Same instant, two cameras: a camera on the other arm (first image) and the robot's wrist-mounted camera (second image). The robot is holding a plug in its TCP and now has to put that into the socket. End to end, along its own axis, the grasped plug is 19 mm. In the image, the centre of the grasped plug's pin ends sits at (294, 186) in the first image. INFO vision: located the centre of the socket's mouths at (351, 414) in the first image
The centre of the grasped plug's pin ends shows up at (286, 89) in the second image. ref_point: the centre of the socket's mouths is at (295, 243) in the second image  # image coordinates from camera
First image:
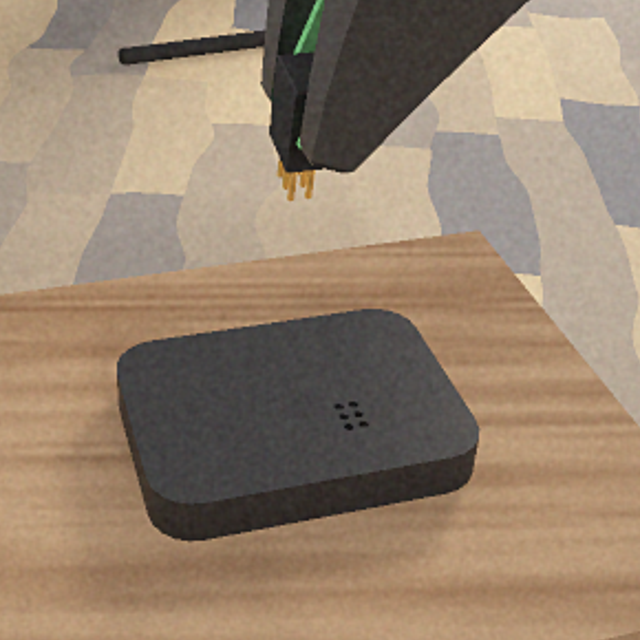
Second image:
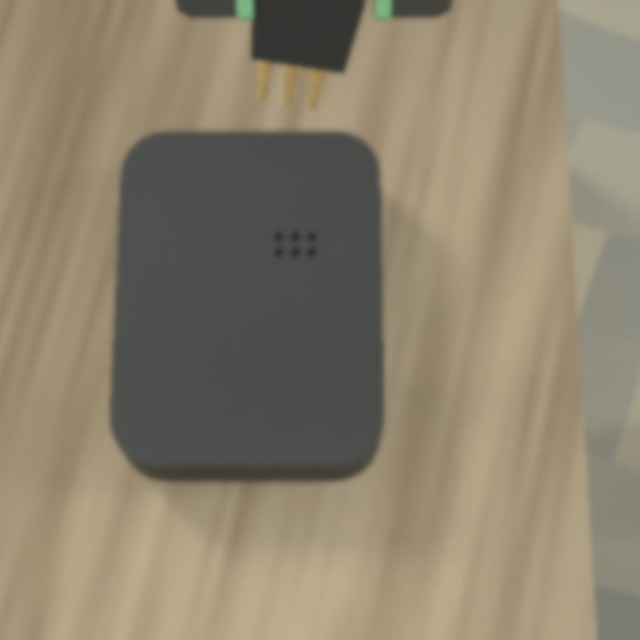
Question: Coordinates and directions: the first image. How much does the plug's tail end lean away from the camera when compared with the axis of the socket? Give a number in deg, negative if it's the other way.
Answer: -11
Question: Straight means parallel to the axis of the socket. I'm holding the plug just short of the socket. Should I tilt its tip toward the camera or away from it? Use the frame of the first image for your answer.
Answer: Toward the camera.
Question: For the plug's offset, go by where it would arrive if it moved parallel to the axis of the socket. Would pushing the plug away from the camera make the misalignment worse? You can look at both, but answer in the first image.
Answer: No
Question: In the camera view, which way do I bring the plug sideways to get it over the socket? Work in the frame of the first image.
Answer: To the right
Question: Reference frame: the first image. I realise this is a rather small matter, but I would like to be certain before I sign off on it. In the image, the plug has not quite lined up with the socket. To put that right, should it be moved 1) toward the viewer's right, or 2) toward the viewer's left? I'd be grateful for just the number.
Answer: 1
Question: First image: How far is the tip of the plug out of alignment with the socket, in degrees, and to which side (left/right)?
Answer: 4 degrees, left
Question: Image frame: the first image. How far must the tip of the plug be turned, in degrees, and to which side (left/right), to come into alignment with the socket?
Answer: 4 degrees, right
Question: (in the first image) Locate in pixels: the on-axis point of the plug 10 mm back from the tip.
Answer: (301, 129)
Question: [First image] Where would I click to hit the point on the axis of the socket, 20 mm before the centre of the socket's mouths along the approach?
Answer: (360, 317)
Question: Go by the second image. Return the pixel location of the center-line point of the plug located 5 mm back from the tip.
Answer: (295, 49)
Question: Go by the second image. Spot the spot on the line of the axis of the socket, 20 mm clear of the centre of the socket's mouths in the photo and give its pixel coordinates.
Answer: (292, 154)
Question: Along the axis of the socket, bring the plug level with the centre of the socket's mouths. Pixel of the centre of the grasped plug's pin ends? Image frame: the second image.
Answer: (296, 316)
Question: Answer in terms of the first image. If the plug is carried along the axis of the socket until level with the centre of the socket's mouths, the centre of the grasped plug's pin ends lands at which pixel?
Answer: (281, 427)
